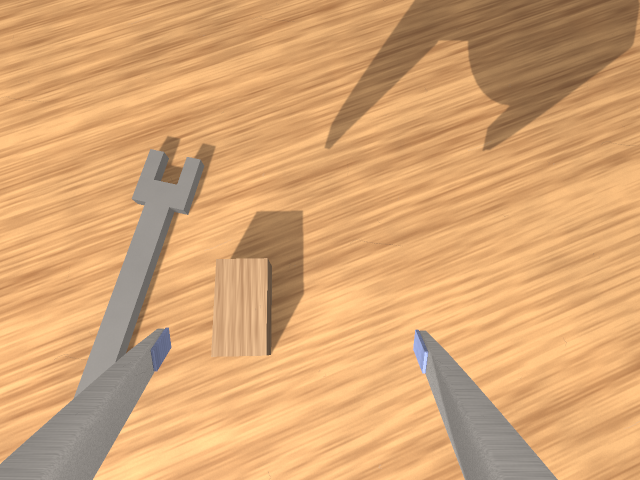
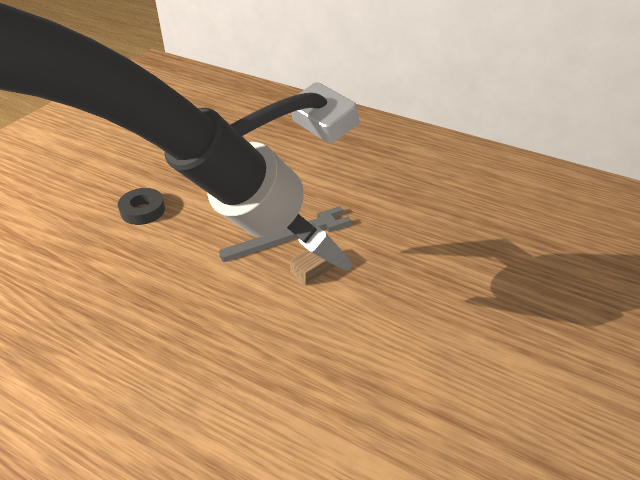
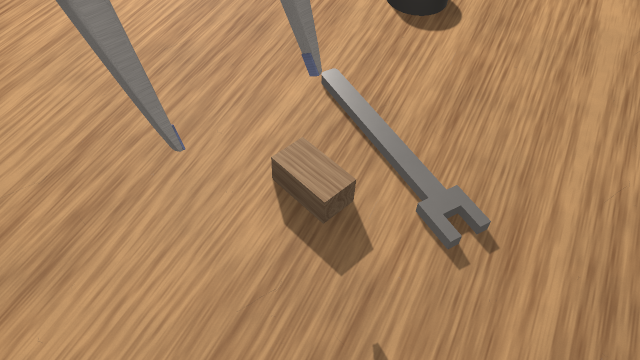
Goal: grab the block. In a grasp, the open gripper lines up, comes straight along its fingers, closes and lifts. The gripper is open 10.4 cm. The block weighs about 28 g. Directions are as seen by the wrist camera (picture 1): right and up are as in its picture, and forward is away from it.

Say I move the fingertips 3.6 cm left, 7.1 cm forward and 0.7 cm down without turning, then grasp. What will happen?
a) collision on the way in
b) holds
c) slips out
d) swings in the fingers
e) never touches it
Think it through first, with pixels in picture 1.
Open fingertips: (156, 319) and (326, 321)
Their height above the table: 1.9 cm
Way in: clear.
The fingers overlap it by 1.2 cm from their tips.
Width at the pads: 3.1 cm
Once gripped, the pads press on it head-on.
Weight: about 28 g
Center of mass: (244, 307)
The pads can hold that.
Answer: b

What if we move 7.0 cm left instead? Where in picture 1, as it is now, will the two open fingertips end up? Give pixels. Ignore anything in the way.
(5, 337) and (250, 339)

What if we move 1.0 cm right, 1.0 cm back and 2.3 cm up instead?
(187, 284) and (445, 287)

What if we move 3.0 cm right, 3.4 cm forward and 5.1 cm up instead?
(254, 220) and (456, 222)

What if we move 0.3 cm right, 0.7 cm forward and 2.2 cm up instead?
(184, 284) and (417, 286)
